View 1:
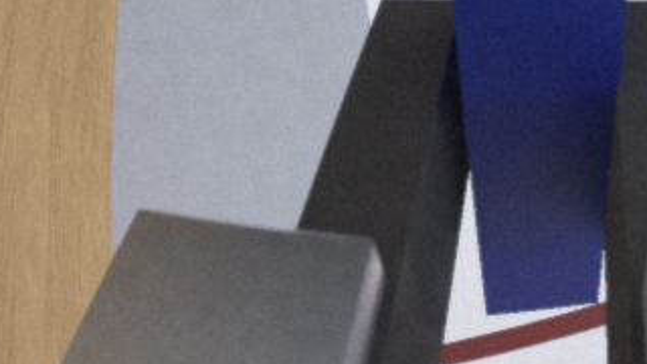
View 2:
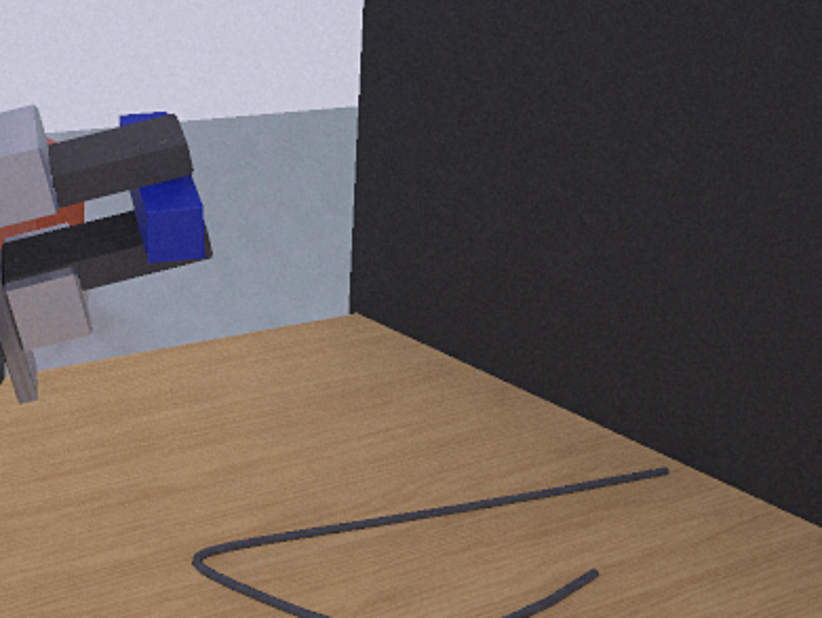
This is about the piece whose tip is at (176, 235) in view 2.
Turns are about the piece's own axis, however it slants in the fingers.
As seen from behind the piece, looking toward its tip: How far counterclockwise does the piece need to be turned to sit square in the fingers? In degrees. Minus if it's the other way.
-10
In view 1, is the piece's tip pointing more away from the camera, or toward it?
Away
